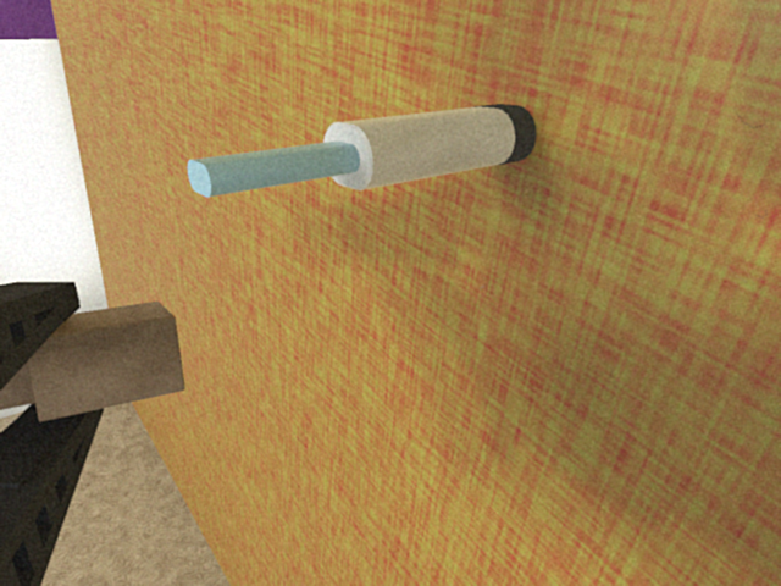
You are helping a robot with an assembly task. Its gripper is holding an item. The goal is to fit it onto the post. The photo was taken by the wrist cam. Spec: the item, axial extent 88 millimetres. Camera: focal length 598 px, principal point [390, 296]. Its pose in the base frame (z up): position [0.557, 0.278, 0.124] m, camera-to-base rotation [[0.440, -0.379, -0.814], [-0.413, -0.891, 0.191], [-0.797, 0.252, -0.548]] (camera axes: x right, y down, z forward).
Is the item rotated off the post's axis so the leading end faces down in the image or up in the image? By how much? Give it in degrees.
down, 6.0 degrees
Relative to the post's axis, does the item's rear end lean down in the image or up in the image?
up
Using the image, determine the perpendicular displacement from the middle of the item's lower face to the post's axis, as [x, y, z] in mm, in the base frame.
[13.0, 25.8, 0.0]
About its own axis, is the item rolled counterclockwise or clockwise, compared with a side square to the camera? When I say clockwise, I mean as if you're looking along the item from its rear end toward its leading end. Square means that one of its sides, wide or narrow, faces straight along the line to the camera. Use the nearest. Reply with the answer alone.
clockwise
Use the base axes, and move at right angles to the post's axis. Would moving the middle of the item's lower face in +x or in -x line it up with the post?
+x
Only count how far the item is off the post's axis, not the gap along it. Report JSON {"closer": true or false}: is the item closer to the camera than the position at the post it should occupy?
{"closer": false}
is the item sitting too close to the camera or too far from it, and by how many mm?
too far from the camera, 2.3 mm
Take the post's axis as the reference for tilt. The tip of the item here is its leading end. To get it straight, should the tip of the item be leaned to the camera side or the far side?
Lean it 6.1° to the far side.
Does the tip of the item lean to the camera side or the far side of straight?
It leans to the camera side, by 6.1°.
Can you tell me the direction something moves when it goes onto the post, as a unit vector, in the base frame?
[0.00, 0.00, -1.00]
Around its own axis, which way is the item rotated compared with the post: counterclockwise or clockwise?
counterclockwise
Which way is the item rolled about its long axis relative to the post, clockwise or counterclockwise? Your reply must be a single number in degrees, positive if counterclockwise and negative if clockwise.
11.7
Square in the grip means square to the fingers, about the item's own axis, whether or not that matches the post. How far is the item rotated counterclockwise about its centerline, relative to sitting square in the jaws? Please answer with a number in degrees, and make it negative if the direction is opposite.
13.2
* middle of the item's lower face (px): [171, 343]
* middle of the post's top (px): [198, 178]
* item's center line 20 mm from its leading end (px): [49, 364]
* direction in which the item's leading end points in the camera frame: [0.87, -0.15, 0.47]
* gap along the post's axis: 12.2 mm
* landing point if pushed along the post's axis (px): [232, 324]
